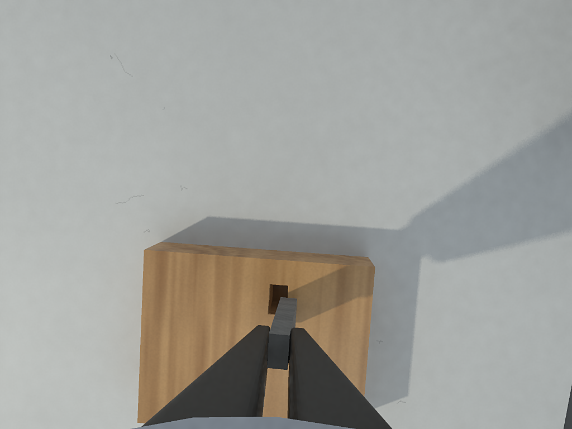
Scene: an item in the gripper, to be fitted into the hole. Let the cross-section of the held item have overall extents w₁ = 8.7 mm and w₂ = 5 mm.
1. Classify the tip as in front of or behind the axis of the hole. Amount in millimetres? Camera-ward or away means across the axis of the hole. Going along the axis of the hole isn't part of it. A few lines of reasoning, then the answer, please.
Tip at [288, 311], hole at [278, 299]
Gap along the axis ≈ 1.4 mm
Pushed straight in, it lands at [288, 310]
Its miss has a component of 8.3 px away from the viewer
Scale that way ≈ 3.21 px/mm
Offset = 8.3 / 3.21 = 2.6 mm
Final answer: behind, 2.6 mm

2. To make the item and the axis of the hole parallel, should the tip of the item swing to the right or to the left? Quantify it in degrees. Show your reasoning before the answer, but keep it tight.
Tip at [288, 311]
20 mm back along its center line: [281, 337]
If it were straight, that would be at [284, 335]
The difference has a component of 2.4 px to the left
At about 3.88 px/mm, that's 2.4 / 3.88 = 0.6 mm
Its rear end leans asin(0.6 / 20) = 2° that way, so its tip points to the right
Final answer: left, 2 degrees

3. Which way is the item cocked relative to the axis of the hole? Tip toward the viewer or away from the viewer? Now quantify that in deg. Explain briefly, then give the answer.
If it were straight, the item would be seen about 17° from end-on
It's seen about 20° from end-on
Its rear end leans 20 - 17 = 3° away from the viewer, so its tip points toward the viewer
Final answer: toward, 3 degrees

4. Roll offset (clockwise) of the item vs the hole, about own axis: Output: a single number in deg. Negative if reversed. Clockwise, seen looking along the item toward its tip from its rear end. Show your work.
Across its tip, its midline runs from [279, 311] to [296, 312]
Matched to the hole, that would run from [279, 311] to [296, 312]
So it's rolled about 0°
Final answer: 0

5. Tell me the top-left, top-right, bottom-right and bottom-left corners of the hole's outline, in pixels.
[270, 284], [288, 285], [286, 315], [268, 313]

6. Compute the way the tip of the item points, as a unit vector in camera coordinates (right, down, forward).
[0.09, -0.12, 0.99]
